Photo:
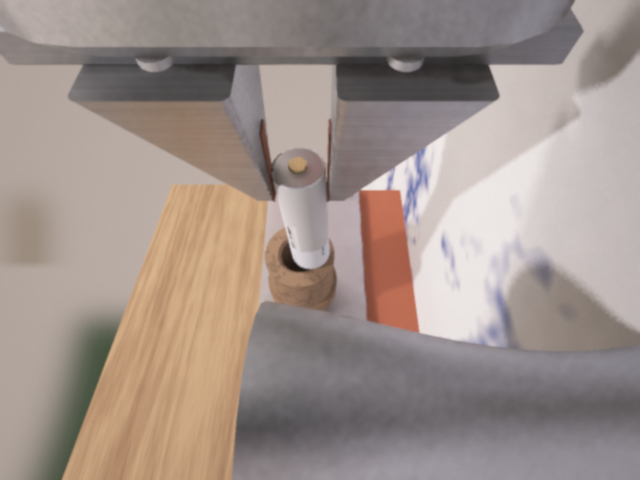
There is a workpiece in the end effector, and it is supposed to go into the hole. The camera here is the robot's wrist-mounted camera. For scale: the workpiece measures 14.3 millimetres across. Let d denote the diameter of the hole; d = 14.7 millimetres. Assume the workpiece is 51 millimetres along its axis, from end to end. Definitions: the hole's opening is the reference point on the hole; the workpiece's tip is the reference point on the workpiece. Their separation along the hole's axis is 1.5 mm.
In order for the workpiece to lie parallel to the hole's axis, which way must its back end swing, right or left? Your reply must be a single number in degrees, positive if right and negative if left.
3
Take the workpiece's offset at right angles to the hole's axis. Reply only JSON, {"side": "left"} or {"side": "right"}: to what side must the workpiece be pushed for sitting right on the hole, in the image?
{"side": "left"}
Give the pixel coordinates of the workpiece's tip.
[311, 252]
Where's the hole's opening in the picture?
[299, 253]
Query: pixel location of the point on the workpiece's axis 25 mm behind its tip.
[305, 218]
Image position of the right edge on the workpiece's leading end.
[329, 250]
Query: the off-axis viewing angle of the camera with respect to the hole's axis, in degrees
26
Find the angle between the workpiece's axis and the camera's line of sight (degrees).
26
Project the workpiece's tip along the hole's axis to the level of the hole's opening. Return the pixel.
[311, 253]
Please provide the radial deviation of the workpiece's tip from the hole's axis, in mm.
4.4
